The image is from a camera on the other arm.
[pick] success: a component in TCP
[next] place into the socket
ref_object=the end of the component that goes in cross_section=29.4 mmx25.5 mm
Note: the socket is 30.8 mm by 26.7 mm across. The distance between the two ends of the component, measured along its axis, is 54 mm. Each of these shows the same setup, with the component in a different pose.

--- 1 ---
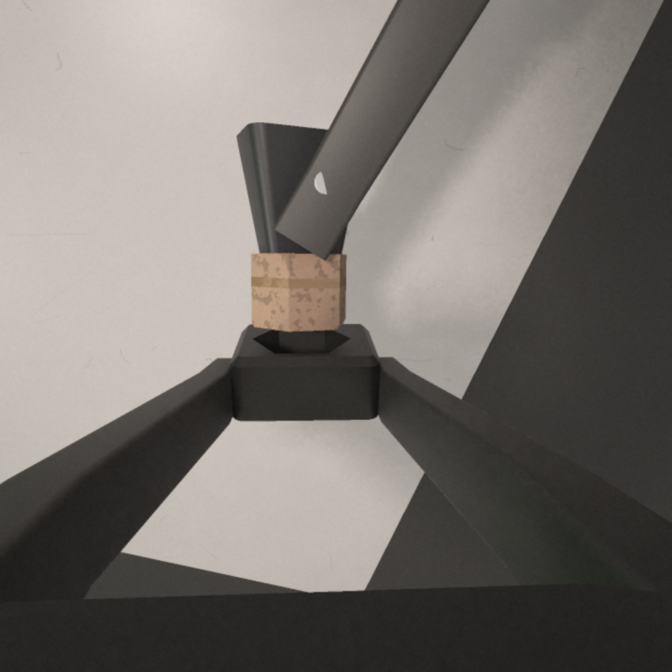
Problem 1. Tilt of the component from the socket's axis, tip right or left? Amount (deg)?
0°
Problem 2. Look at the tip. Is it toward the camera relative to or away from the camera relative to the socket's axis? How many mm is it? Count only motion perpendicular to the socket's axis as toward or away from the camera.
toward, 4.3 mm
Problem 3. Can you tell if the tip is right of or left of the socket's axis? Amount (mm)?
left, 0.4 mm
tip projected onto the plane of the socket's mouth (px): [300, 343]
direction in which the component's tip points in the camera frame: [-0.01, 0.99, 0.15]

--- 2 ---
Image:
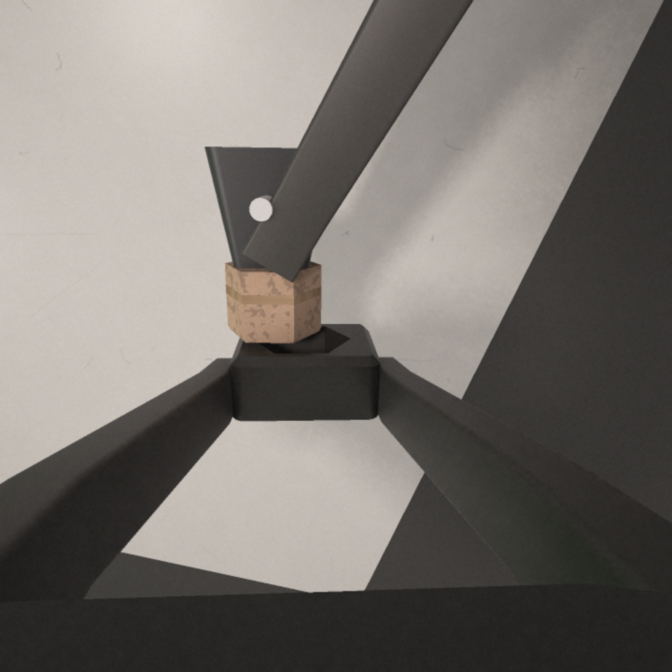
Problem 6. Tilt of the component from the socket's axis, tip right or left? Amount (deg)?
0°
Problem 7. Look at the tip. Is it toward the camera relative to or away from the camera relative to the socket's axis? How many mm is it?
away, 4.0 mm
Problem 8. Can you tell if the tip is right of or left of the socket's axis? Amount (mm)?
left, 8.5 mm
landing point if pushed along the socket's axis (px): [274, 335]
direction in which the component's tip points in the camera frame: [-0.02, 0.95, 0.31]

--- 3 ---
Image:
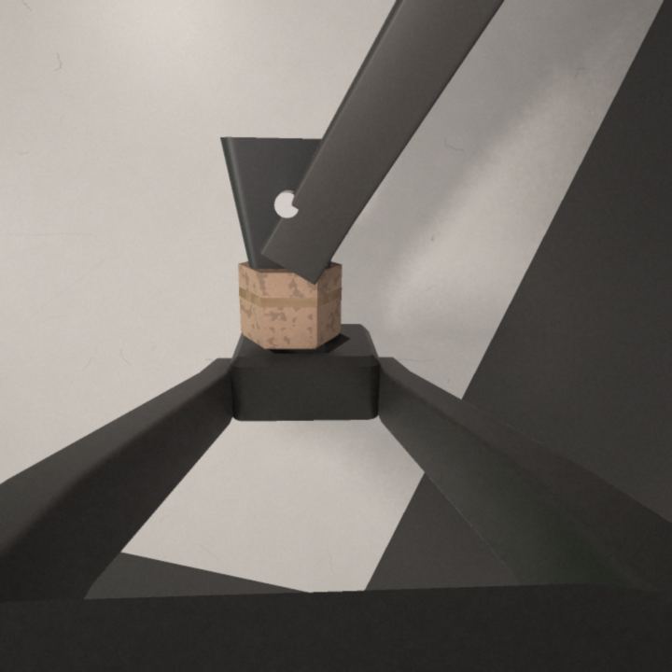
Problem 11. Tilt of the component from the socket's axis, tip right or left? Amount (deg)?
0°
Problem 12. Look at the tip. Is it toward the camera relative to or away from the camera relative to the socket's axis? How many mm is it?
toward, 6.8 mm
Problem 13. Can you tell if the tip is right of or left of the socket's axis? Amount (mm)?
left, 3.2 mm
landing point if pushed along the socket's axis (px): [291, 346]
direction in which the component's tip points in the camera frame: [-0.02, 0.95, 0.31]

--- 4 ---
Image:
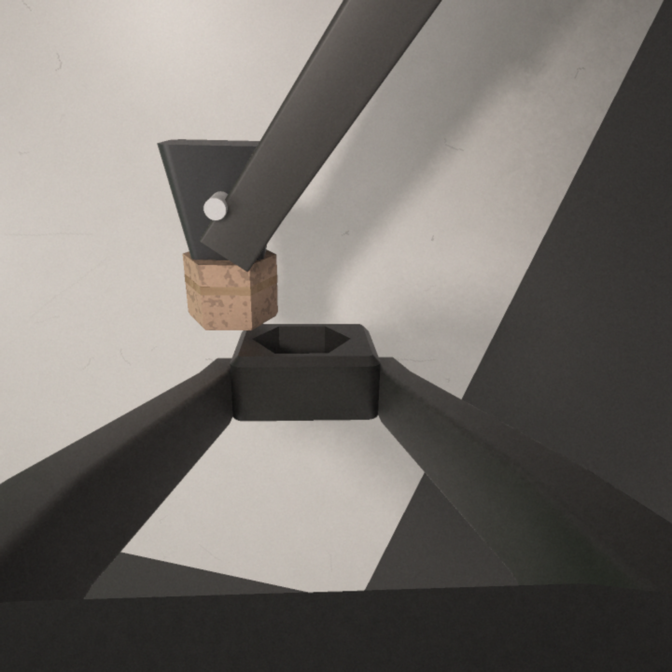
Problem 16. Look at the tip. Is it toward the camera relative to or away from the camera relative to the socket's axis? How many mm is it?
away, 15.5 mm
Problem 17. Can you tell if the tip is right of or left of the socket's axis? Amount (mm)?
left, 21.5 mm
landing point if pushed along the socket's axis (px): [234, 325]
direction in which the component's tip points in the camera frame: [-0.02, 0.91, 0.41]

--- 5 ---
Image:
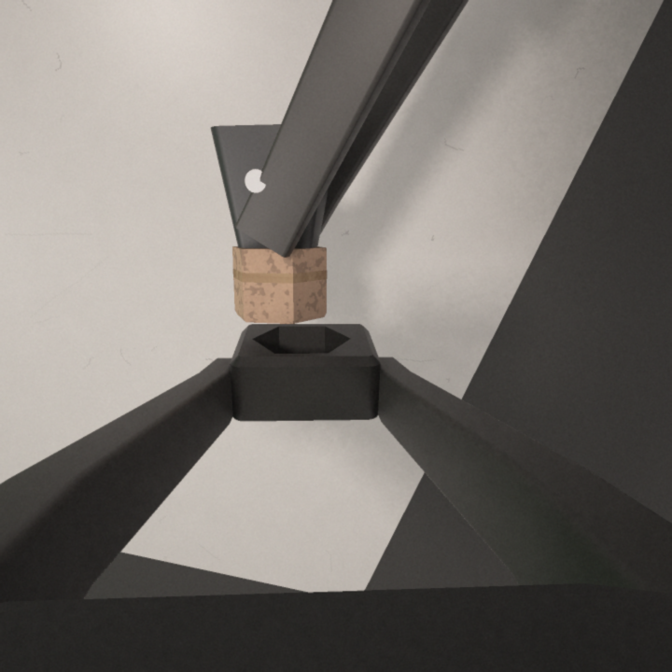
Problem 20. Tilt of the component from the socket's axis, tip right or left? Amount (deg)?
0°
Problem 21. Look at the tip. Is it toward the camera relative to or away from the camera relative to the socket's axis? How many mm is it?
away, 2.7 mm
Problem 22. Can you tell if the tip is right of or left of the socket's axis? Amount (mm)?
left, 6.6 mm
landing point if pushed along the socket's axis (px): [280, 336]
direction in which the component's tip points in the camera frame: [0.00, 0.98, 0.22]

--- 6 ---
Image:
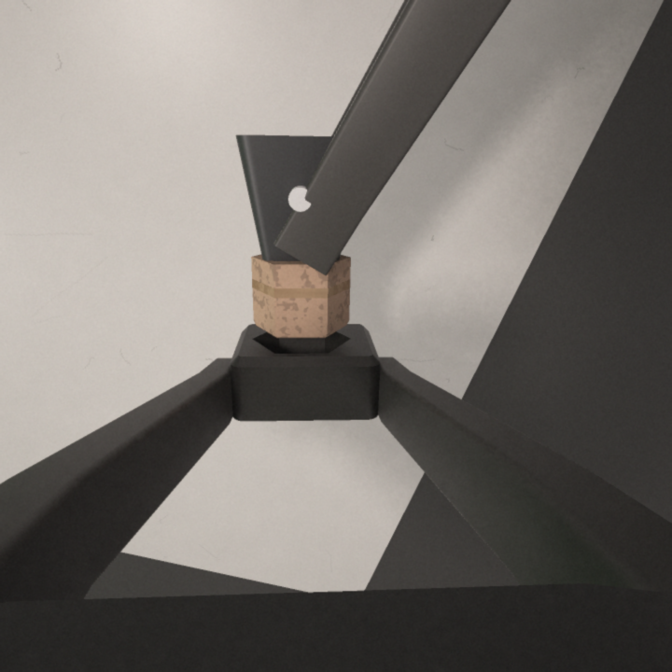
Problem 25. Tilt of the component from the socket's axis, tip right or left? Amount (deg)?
0°
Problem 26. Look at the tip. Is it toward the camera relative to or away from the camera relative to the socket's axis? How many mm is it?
0.0 mm
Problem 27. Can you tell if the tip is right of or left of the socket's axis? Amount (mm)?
0.0 mm
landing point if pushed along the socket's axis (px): [301, 338]
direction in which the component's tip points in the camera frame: [-0.02, 0.95, 0.31]
